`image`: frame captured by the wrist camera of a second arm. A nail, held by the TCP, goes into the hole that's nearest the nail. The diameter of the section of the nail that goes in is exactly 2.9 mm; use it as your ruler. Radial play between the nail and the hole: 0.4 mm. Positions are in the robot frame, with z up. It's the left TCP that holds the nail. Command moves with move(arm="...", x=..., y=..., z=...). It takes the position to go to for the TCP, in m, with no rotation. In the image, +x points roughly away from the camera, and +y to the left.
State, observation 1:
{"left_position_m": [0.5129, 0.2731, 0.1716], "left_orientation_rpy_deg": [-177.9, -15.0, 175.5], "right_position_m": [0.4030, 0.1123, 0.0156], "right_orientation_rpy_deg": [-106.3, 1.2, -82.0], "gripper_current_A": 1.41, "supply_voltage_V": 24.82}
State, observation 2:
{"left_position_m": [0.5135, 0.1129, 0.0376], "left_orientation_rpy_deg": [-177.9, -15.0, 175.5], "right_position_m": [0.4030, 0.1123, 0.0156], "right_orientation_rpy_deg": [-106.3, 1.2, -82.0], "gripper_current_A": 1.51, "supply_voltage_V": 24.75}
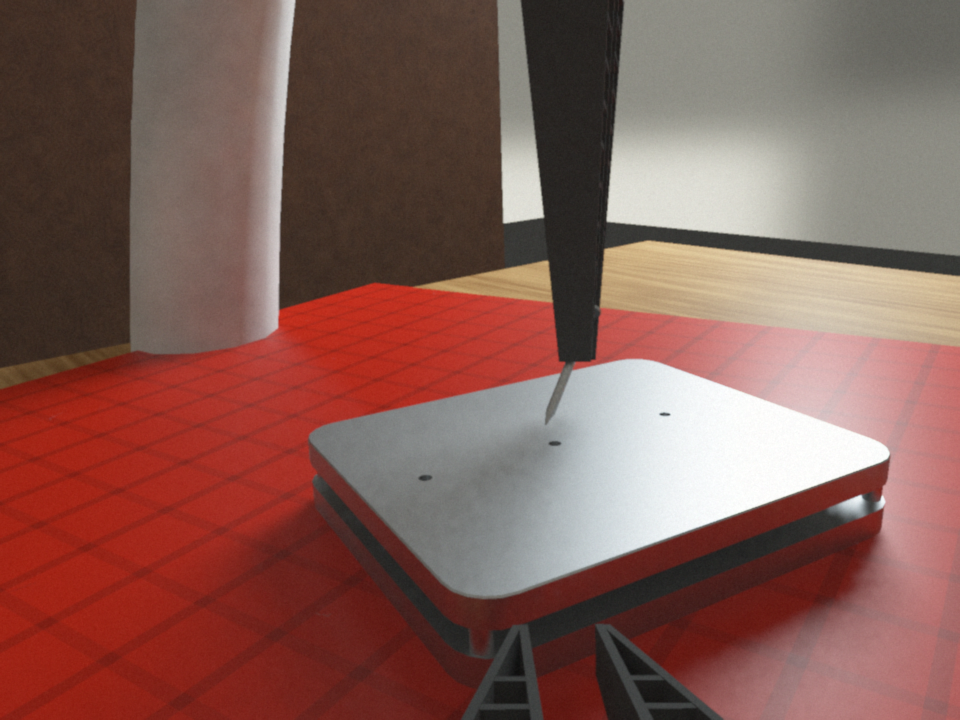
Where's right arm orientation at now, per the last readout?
[-106.3, 1.2, -82.0]

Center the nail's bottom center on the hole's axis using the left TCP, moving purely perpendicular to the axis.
move(arm="left", x=0.5054, y=0.1097, z=0.0376)

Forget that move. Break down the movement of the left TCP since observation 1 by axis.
[0.0006, -0.1602, -0.1340]
